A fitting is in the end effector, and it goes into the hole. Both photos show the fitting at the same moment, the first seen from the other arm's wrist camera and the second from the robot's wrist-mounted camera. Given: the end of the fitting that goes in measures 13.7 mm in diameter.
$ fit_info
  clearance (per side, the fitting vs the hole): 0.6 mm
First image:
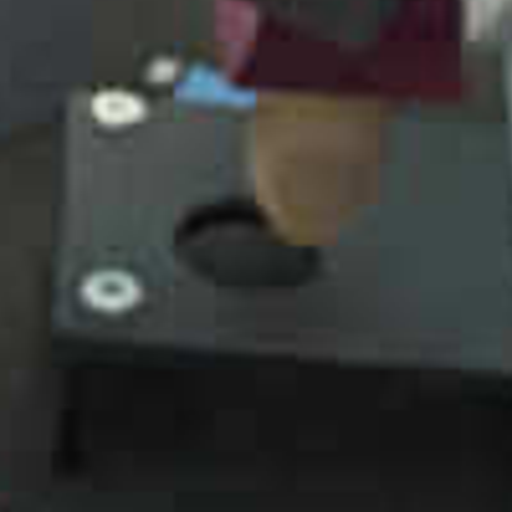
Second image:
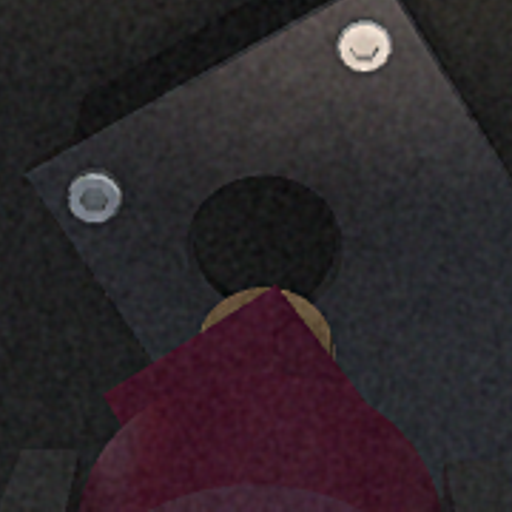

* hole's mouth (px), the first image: [251, 242]
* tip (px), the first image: [304, 226]
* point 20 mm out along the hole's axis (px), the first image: [278, 81]
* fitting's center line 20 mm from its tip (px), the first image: [334, 61]
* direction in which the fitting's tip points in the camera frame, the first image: [-0.05, 0.86, 0.51]
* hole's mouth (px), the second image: [264, 247]
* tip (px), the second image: [266, 316]
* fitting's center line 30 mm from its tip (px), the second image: [261, 482]
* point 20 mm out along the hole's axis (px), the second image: [261, 343]
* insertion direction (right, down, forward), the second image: [0.00, -0.24, 0.97]
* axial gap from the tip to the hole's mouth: 4.6 mm
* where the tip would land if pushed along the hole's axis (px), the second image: [266, 295]
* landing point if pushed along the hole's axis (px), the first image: [297, 262]
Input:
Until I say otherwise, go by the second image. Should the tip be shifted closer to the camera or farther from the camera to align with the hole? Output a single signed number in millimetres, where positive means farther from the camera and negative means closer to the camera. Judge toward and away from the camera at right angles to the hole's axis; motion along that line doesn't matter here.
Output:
-5.4
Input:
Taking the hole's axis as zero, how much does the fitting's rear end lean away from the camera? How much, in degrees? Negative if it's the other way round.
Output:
0
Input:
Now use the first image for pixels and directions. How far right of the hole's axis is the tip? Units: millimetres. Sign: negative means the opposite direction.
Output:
5.1
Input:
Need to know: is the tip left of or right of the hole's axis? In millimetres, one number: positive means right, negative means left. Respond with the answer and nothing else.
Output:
5.1
